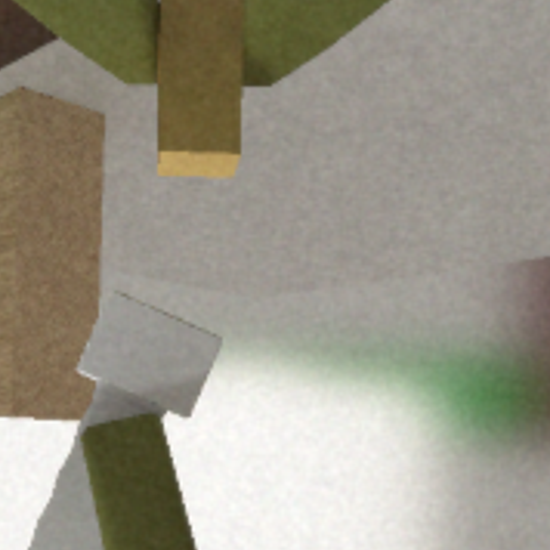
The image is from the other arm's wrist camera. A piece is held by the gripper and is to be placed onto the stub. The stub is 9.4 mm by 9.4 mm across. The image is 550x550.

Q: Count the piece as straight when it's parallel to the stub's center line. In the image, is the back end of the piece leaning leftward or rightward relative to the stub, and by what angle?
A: Leftward, 23°
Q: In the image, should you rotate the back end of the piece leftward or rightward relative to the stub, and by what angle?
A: Rightward, 23°
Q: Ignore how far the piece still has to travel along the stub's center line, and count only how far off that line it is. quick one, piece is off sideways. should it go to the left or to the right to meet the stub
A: to the right
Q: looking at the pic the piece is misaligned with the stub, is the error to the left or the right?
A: to the left
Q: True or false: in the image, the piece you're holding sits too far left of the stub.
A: True
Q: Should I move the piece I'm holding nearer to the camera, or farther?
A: I should move it nearer.
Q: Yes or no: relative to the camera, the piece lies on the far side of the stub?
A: Yes
